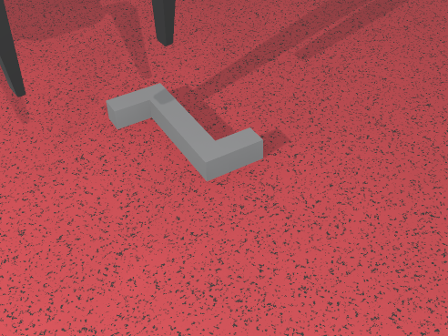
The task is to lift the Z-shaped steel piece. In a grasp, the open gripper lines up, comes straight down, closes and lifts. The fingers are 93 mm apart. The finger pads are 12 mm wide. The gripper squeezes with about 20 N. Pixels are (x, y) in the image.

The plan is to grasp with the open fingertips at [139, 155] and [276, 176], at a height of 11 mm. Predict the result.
It slips out as the fingers close.
